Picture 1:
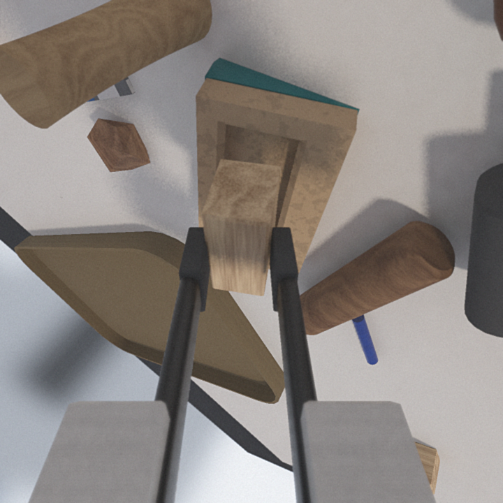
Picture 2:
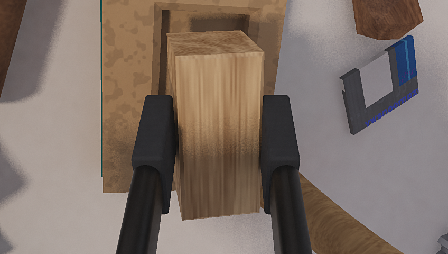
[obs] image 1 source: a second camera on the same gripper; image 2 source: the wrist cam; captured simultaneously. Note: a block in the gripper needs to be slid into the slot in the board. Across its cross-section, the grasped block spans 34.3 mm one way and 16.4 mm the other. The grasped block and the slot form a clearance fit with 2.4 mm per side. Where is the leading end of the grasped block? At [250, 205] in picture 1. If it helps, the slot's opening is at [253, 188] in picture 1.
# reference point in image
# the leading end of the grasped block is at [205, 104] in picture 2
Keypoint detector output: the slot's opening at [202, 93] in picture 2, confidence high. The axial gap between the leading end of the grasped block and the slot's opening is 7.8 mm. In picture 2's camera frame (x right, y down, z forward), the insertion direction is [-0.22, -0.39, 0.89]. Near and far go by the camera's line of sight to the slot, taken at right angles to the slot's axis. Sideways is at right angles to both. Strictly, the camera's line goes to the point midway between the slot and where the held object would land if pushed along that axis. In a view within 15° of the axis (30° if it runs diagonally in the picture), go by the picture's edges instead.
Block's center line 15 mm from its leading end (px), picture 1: [241, 243]
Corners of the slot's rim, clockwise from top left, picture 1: [224, 128], [298, 144], [275, 233], [219, 220]
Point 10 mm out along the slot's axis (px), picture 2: [210, 108]
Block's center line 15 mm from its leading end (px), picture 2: [215, 129]
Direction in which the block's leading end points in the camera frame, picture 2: [-0.18, -0.38, 0.91]
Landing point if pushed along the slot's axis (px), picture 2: [199, 93]
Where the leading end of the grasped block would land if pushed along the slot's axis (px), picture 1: [255, 188]

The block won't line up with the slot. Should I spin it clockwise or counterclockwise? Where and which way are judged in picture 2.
Spin it 5° clockwise.

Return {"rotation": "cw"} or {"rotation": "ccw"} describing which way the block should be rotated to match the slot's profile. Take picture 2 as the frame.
{"rotation": "cw"}

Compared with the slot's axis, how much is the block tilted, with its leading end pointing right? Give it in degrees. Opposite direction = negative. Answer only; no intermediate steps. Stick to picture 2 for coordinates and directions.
2

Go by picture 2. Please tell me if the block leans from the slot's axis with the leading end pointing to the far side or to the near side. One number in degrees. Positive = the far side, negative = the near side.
2

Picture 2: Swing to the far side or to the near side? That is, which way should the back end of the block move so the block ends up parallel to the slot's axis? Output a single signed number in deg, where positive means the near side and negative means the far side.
-2

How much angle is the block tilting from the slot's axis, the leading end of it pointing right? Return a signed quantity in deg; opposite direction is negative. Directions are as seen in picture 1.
-2

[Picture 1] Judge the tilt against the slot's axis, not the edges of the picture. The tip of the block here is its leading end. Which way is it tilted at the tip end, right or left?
left
